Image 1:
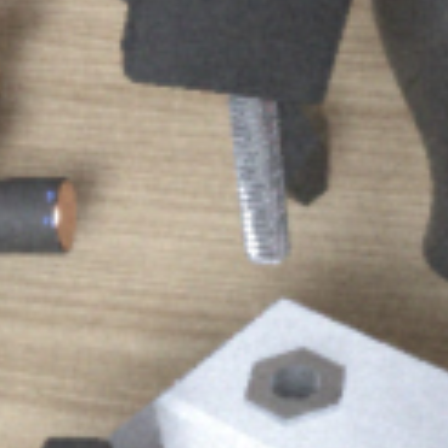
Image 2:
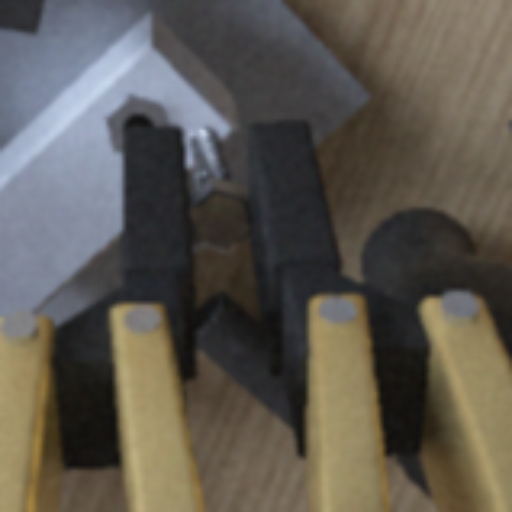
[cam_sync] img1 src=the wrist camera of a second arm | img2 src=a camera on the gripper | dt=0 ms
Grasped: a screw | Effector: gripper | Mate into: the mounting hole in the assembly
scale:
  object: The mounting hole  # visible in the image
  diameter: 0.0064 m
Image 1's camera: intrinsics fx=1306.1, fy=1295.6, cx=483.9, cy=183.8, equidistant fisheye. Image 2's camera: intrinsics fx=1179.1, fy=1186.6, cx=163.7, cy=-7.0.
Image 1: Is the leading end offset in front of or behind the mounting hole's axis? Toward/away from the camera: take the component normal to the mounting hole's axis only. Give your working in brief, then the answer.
Image 1: leading end at (267, 251), mounting hole at (294, 382)
Image 2: leading end at (205, 141), mounting hole at (138, 128)
Let g be the gap along the axis, d the offset away from image 1's camera, and s the offset to the right in image 1
s ≈ -1.6 mm
In image 1 it looks 16.8 mm out along the axis: 0.74 g + 0.67 d = 16.8
In image 2 it looks 12.6 mm across the axis (right is positive): 1.0 d - 0.03 s = 12.6
Solving: g = 11.3 mm, d = 12.6 mm
So: behind
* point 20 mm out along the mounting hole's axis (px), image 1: (281, 254)
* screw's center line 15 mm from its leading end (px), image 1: (257, 151)
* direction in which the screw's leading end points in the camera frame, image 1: [-0.01, 0.83, 0.55]
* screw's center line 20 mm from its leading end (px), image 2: (212, 177)
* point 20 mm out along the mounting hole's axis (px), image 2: (137, 162)
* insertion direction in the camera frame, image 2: [-0.02, -0.19, 0.98]
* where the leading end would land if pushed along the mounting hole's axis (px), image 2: (202, 123)
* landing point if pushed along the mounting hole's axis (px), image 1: (275, 320)
